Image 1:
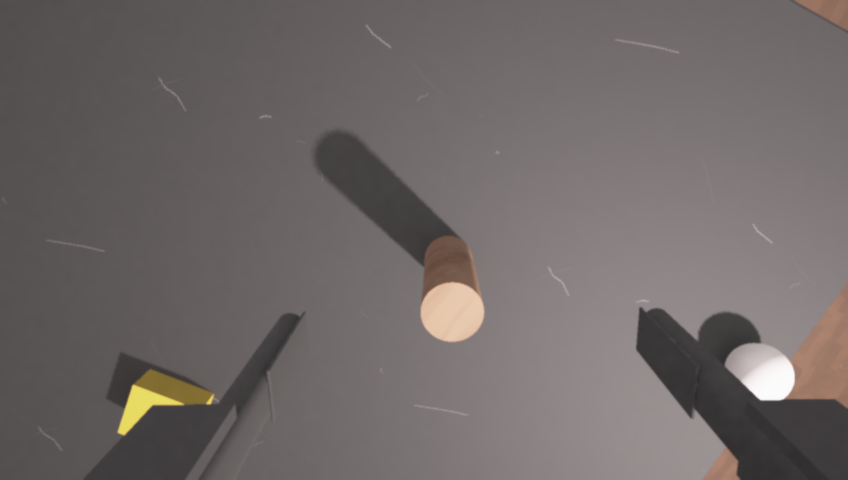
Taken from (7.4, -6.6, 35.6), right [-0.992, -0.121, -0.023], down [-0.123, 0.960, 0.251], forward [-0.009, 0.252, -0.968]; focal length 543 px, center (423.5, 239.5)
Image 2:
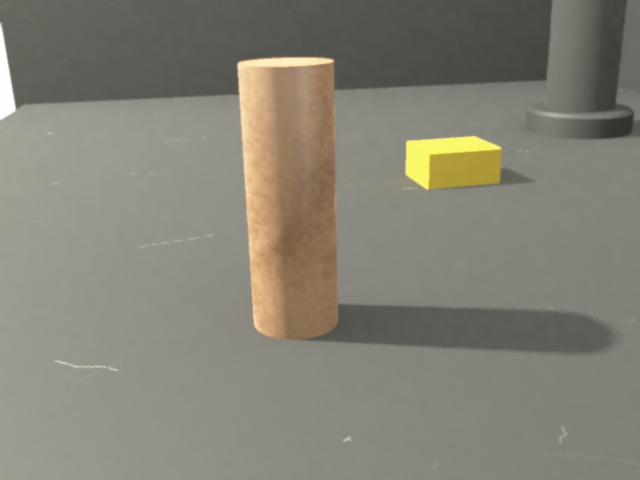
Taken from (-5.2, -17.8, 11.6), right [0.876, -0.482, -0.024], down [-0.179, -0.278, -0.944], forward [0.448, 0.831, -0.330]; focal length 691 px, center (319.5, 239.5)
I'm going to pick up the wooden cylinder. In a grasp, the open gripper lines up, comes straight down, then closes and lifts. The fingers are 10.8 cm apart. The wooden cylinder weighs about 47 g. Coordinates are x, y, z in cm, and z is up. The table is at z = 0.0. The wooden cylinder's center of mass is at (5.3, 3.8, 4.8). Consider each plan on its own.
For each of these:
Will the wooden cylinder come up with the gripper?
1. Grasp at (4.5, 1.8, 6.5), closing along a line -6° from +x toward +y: No.
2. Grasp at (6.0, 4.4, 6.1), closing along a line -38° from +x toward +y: Yes.
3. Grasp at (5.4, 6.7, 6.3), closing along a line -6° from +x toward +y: No.
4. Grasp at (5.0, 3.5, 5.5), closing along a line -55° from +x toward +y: Yes.
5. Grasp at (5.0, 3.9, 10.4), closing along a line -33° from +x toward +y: No.
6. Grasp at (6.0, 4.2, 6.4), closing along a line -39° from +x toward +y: Yes.
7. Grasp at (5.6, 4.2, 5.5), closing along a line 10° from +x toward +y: Yes.
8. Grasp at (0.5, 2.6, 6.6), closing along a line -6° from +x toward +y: No.
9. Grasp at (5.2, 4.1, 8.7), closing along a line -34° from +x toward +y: Yes.
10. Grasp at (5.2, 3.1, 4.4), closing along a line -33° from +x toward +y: Yes.
